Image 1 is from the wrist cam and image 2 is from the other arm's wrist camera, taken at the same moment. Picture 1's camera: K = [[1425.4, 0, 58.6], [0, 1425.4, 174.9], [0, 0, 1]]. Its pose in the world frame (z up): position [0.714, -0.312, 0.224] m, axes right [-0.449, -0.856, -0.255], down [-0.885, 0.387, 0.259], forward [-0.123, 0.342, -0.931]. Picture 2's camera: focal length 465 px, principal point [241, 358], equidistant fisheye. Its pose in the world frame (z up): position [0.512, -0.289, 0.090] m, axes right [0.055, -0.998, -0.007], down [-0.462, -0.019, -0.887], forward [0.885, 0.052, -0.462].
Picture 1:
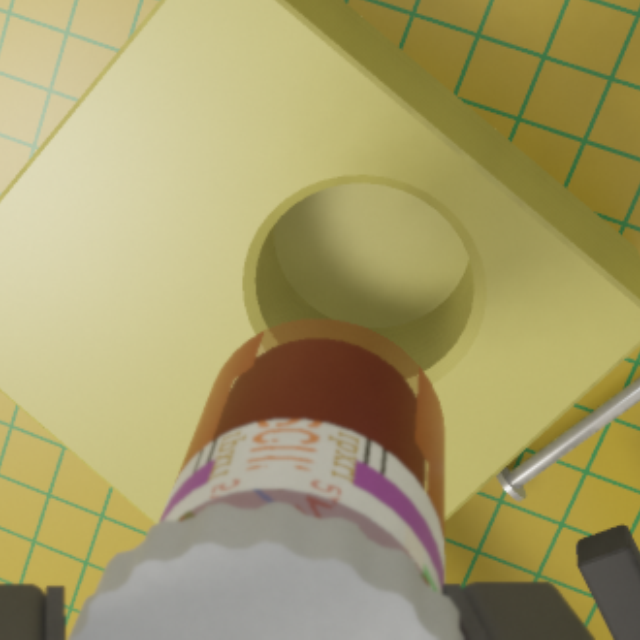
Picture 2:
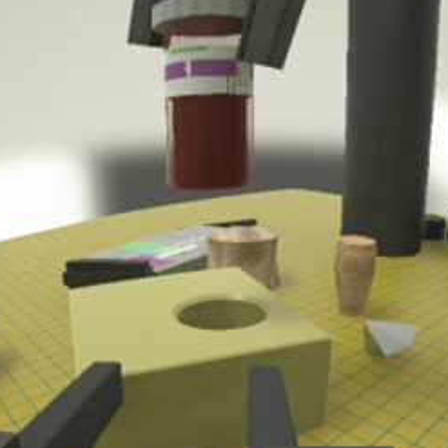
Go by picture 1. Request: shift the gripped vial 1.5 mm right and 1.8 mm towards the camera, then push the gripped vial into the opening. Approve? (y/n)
Yes. It's already straight, so go ahead.
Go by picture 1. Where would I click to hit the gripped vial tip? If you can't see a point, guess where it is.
[324, 425]
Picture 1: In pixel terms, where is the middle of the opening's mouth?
[361, 290]
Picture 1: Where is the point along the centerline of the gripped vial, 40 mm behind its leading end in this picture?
[286, 620]
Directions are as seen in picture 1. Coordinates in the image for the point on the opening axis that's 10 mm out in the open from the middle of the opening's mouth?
[357, 315]
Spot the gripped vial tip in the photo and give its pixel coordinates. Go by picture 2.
[211, 185]
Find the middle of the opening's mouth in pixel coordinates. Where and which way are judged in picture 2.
[221, 310]
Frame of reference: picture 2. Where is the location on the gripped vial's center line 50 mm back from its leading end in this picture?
[208, 26]
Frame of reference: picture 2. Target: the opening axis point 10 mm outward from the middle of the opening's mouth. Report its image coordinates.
[220, 281]
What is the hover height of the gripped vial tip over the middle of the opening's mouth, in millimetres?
41.5 mm
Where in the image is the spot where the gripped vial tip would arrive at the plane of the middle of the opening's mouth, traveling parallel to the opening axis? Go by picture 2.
[214, 310]
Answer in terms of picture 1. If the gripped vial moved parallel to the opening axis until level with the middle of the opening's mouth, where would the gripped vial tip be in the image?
[348, 299]
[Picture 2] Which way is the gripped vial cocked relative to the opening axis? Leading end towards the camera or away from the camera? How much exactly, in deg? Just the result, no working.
0°
